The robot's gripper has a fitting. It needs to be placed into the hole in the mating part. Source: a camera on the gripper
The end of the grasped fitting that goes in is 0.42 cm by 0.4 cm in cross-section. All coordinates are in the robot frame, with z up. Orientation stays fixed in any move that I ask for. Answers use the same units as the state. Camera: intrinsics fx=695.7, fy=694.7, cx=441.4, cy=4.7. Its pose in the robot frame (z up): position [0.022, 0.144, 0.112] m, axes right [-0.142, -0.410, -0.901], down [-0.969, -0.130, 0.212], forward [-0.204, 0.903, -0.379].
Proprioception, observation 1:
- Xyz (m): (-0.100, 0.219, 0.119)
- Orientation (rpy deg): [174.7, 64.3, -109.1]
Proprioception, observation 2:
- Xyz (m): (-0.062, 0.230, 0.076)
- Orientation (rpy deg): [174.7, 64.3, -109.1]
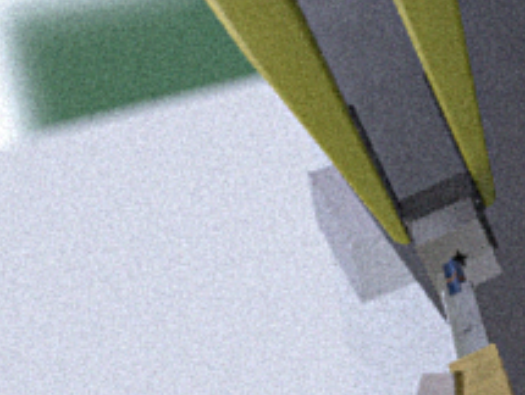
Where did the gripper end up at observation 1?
(-0.100, 0.219, 0.119)
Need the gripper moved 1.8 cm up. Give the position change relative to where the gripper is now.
(0.000, 0.000, 0.018)
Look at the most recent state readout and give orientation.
[174.7, 64.3, -109.1]
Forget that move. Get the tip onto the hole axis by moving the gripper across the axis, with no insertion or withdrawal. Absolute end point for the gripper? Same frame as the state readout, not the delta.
(-0.068, 0.229, 0.074)
